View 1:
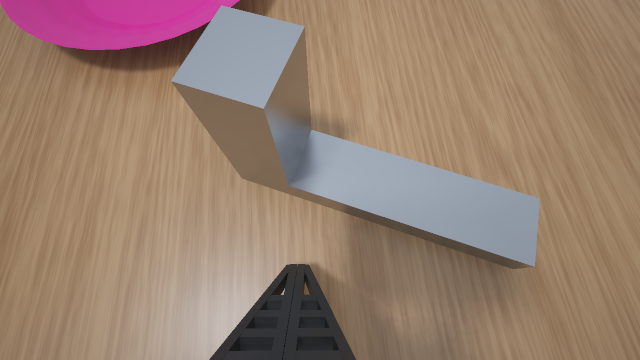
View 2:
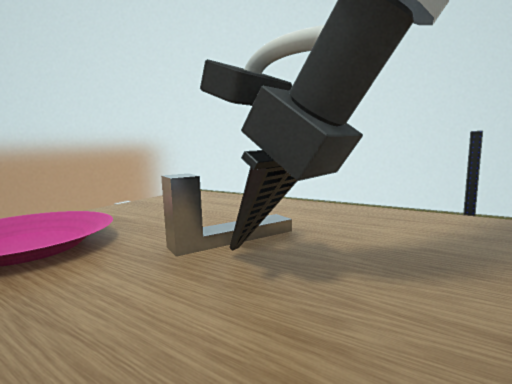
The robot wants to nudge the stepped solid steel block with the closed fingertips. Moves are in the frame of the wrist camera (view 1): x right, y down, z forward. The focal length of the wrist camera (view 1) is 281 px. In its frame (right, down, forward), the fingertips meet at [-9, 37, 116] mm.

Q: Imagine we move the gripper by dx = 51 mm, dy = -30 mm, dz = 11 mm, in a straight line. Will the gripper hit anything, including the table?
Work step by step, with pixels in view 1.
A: Path of the gripper's tip: [297, 268] to [412, 194]
Height above the table: 8 mm to 9 mm
After 37 mm, a finger hits the stepped solid steel block at [380, 218].
Answer: Yes

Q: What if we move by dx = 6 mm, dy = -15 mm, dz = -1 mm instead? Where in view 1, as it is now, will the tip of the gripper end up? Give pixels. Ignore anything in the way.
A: [311, 232]

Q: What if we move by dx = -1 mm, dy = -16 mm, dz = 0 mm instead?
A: [295, 230]

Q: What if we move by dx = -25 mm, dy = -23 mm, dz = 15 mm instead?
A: [247, 208]

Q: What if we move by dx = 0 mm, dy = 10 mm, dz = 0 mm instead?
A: [297, 291]

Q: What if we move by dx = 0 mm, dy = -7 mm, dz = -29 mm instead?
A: [290, 274]

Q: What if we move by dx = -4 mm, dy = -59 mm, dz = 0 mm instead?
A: [287, 127]
